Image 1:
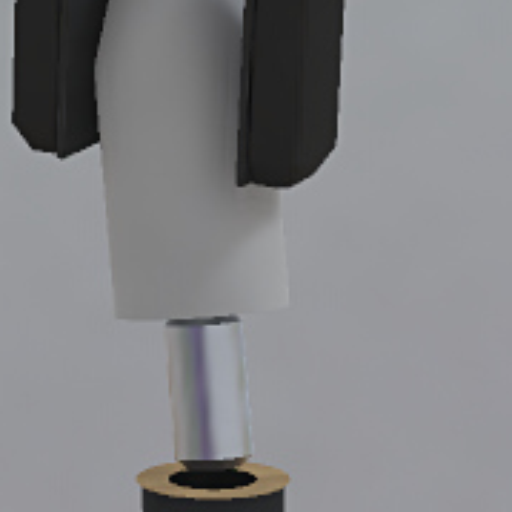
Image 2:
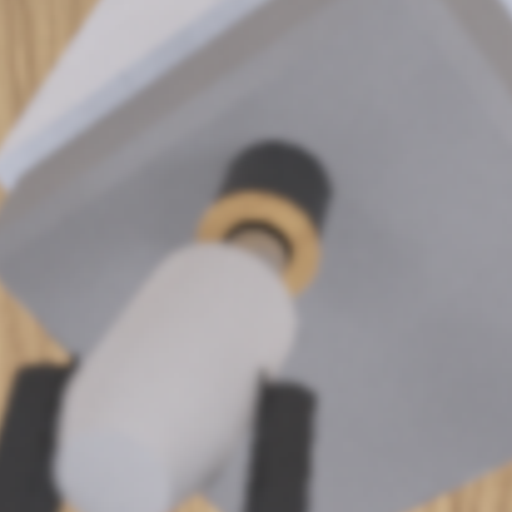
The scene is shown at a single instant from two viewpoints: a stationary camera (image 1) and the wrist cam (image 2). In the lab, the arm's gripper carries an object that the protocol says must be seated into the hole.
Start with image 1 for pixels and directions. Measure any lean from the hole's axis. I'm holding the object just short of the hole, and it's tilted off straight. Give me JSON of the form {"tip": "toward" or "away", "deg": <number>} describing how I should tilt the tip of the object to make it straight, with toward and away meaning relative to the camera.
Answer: {"tip": "away", "deg": 6.7}
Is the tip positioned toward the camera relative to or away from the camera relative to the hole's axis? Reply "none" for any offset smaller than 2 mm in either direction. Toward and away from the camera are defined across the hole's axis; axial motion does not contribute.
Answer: none
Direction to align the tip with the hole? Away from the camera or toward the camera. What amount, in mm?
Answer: Away, 0.1 mm
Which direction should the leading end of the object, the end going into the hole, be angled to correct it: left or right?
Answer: left
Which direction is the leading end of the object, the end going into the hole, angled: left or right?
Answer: right
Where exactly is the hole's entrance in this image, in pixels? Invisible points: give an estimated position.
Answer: [212, 479]
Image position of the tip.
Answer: [214, 466]
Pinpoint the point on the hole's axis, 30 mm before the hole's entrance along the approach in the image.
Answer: [204, 55]
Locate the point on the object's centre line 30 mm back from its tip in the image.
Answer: [179, 41]
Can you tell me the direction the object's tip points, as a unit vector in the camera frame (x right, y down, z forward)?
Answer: [0.09, 1.00, 0.01]
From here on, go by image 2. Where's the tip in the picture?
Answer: [258, 256]
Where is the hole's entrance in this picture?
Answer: [257, 250]
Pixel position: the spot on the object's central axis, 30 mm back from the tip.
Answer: [140, 437]
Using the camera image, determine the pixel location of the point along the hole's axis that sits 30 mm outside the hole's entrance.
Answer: [184, 464]
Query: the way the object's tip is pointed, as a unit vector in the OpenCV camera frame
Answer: [0.23, -0.50, 0.84]
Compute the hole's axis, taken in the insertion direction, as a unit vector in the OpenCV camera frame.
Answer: [0.13, -0.58, 0.80]
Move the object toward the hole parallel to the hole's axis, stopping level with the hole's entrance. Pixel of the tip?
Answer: [259, 250]
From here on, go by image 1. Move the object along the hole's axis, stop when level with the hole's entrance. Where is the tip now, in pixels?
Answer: [214, 479]
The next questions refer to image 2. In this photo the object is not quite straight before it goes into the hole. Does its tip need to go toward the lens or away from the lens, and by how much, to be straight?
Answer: Toward the lens, 3.1°
